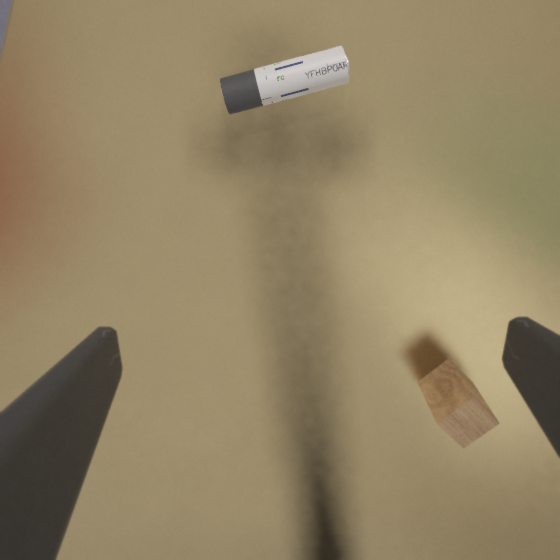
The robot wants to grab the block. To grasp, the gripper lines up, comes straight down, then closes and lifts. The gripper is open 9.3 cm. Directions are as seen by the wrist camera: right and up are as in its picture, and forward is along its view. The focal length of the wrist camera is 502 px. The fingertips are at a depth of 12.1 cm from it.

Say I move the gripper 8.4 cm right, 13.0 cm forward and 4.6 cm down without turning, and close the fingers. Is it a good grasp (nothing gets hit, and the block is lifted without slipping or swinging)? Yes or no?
Yes

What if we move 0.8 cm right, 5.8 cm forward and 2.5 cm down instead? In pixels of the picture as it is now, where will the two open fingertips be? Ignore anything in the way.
(195, 396) and (455, 390)
